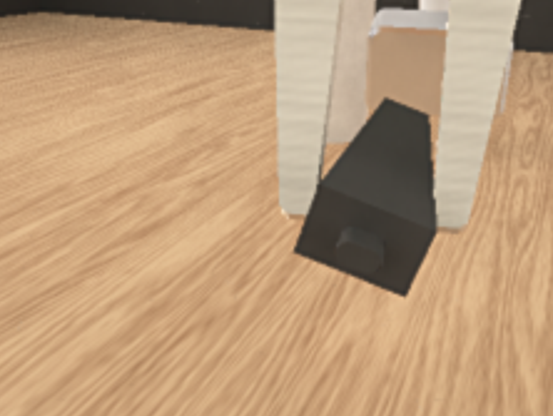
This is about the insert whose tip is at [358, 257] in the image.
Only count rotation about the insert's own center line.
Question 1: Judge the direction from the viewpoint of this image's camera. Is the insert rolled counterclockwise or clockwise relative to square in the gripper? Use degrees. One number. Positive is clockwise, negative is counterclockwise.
18

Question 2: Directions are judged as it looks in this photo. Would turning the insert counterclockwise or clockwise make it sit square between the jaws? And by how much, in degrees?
Counterclockwise, 18°

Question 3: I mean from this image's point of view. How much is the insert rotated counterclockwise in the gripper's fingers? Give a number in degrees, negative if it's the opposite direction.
-18

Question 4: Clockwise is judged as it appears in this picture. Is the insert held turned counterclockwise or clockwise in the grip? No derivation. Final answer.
Clockwise
